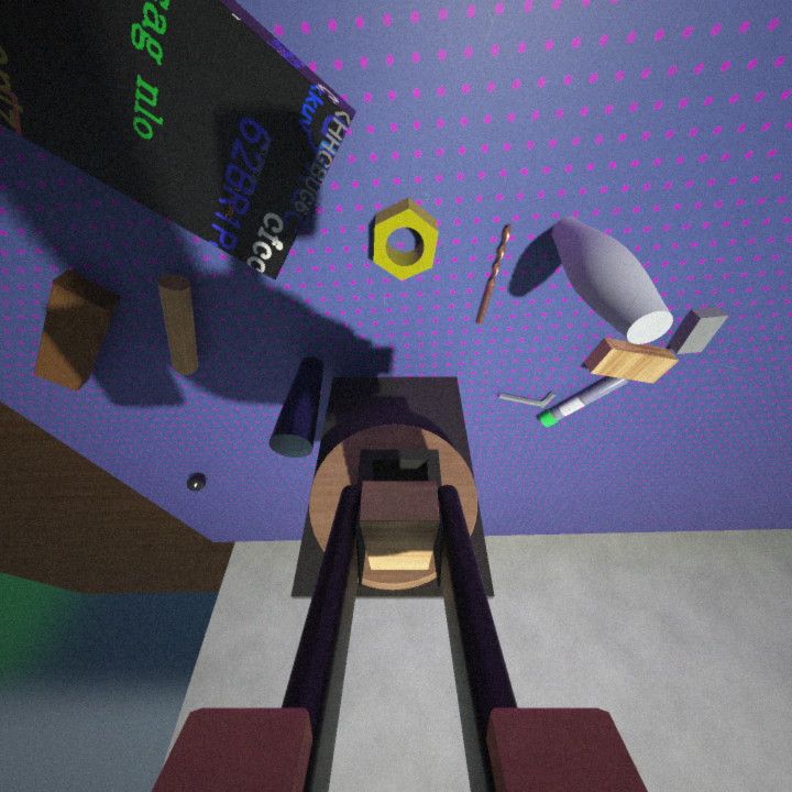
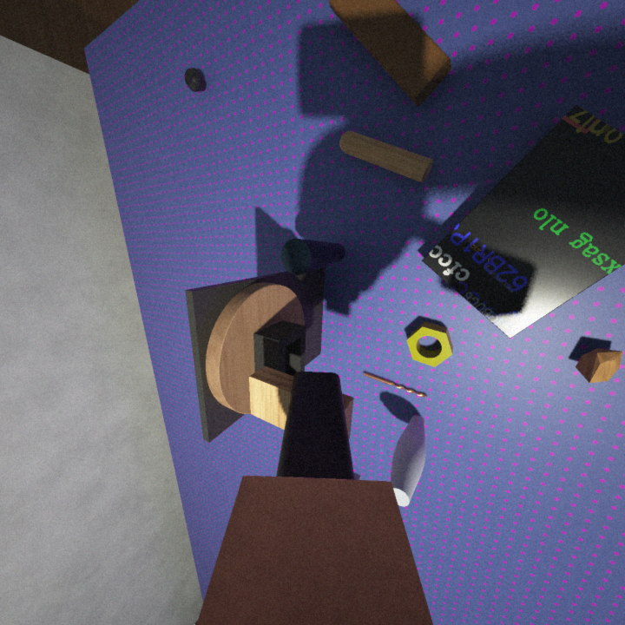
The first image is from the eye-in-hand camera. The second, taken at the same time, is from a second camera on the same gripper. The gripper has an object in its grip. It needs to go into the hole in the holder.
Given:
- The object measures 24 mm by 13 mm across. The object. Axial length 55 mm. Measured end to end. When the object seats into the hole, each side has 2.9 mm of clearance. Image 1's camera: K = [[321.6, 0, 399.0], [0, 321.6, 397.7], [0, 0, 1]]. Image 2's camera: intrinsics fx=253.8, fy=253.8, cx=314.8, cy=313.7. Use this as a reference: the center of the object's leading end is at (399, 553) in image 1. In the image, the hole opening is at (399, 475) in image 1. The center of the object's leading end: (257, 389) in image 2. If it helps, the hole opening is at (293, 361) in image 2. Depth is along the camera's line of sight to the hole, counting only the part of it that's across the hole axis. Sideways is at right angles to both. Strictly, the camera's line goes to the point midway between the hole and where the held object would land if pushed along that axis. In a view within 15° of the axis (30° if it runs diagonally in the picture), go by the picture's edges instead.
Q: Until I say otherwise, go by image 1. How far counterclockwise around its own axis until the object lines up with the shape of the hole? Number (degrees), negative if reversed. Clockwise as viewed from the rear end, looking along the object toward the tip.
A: 0
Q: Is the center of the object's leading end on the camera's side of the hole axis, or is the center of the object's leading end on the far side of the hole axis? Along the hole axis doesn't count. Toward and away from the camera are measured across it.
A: camera's side
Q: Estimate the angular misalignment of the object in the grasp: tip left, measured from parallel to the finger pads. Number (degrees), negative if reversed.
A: 0
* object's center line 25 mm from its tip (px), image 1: (399, 533)
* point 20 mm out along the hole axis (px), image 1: (399, 455)
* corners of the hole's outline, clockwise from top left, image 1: (371, 459), (427, 459), (429, 492), (369, 492)
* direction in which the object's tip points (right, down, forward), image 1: [0.00, 0.66, 0.75]
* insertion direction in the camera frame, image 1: [0.00, 0.66, 0.75]
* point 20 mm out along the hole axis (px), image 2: (318, 369)
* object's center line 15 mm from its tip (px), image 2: (278, 398)
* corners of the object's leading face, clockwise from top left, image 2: (248, 376), (264, 366), (265, 401), (250, 413)
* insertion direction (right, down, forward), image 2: [-0.87, -0.18, 0.46]
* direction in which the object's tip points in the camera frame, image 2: [-0.87, -0.18, 0.46]
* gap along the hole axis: 2 mm
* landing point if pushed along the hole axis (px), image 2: (255, 388)
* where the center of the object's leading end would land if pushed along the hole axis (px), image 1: (399, 554)
